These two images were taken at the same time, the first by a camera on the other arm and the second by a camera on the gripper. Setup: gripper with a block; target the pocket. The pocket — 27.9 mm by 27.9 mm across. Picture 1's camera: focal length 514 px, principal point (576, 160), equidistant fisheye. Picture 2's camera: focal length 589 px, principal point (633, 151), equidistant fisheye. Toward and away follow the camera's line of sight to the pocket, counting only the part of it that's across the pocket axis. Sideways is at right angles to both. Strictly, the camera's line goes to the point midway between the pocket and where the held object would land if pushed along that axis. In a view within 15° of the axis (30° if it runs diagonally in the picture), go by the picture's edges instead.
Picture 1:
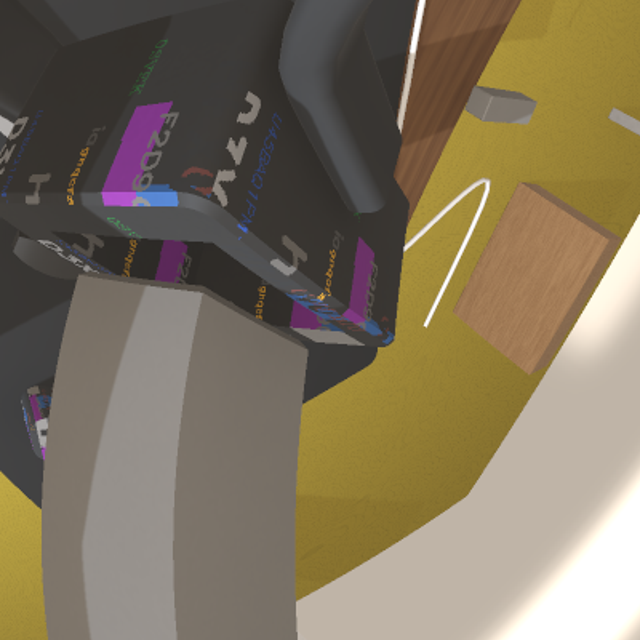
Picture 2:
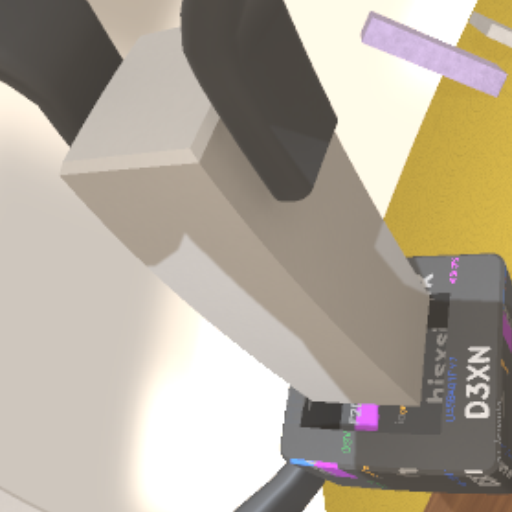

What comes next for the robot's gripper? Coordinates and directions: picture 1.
It's lined up and straight, so guide it straight in.

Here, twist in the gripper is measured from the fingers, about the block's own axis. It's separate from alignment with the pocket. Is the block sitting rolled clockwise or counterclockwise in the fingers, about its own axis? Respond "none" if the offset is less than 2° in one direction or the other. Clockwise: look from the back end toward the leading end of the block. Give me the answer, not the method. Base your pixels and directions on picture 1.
counterclockwise
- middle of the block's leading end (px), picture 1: (194, 309)
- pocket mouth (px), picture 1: (196, 288)
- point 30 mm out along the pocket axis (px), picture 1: (166, 544)
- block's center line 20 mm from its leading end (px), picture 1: (170, 478)
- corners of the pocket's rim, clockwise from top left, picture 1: (49, 230), (212, 242), (345, 331), (187, 314)
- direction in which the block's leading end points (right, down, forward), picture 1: [-0.03, -0.84, 0.54]
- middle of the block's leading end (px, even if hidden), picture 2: (372, 350)
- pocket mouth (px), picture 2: (374, 360)
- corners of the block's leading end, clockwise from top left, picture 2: (334, 303), (426, 303), (417, 402), (319, 398)
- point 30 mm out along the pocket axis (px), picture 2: (300, 281)
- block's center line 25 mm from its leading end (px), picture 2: (311, 285)
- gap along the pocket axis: 2.3 mm
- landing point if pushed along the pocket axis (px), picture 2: (377, 355)
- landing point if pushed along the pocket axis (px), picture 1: (198, 291)

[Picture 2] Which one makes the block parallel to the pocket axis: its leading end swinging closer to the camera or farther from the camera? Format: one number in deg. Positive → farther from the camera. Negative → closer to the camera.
0
